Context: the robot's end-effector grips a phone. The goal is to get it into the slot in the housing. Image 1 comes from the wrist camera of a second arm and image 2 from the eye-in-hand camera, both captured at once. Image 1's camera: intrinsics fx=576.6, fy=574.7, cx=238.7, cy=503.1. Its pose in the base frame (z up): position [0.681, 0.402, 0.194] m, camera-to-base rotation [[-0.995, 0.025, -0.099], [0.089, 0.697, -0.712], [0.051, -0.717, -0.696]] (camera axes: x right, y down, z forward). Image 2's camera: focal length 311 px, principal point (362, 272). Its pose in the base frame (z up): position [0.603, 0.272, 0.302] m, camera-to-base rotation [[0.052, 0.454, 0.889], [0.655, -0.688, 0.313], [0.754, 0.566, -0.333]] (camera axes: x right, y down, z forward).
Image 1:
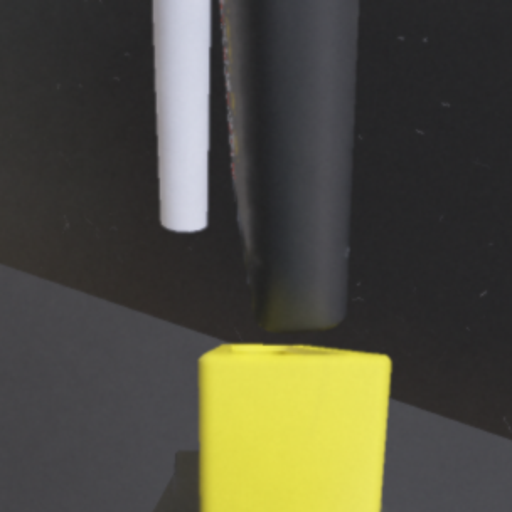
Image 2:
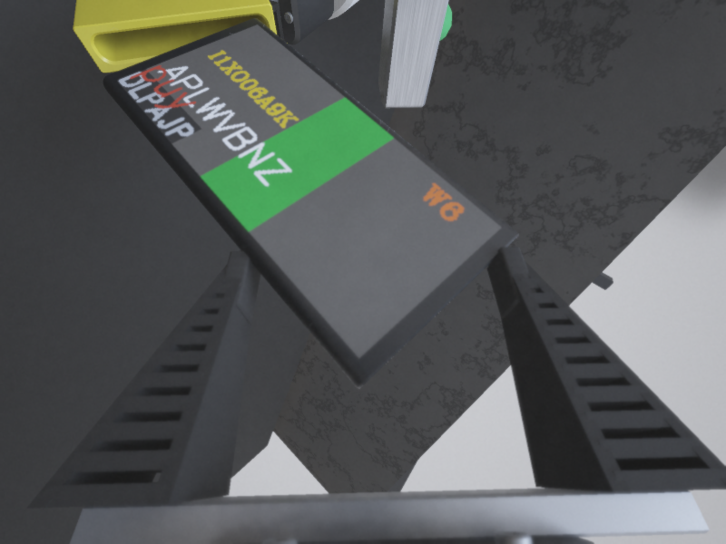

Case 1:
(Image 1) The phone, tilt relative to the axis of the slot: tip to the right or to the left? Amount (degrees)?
3° right

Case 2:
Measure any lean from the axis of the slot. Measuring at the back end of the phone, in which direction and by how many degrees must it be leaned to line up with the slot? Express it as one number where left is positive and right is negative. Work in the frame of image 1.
-3°

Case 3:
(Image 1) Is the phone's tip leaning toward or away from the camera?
It's leaning away from the camera.

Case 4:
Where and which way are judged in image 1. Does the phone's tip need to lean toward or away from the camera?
It needs to lean toward the camera.

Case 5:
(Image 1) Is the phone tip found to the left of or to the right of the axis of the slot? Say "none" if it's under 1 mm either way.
none

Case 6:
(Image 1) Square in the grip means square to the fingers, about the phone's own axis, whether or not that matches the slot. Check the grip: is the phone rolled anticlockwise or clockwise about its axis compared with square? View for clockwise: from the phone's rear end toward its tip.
Clockwise

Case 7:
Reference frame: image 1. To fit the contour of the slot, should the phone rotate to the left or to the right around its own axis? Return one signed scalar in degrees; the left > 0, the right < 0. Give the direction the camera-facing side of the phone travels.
1

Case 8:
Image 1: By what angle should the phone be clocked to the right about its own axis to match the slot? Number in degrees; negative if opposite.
-1

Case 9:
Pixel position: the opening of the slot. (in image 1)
(270, 348)

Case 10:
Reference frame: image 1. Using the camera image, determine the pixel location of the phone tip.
(273, 243)

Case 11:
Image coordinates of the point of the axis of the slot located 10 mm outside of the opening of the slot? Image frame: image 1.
(271, 272)

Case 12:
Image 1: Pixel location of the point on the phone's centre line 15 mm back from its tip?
(268, 109)

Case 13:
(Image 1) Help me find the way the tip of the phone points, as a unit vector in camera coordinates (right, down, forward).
[0.08, 0.79, 0.61]

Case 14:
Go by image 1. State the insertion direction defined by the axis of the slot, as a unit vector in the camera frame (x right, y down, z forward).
[0.00, 0.96, 0.28]

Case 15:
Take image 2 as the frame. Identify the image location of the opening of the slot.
(187, 38)

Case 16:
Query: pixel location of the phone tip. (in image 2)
(190, 55)

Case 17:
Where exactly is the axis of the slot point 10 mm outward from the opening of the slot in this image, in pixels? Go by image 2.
(189, 51)

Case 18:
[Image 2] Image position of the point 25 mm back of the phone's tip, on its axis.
(227, 91)

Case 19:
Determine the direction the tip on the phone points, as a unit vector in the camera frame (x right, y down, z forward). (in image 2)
[-0.67, -0.69, 0.26]

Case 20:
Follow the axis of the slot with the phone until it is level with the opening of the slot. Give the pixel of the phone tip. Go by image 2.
(186, 38)

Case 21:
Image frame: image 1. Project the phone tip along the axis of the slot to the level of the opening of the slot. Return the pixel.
(271, 348)
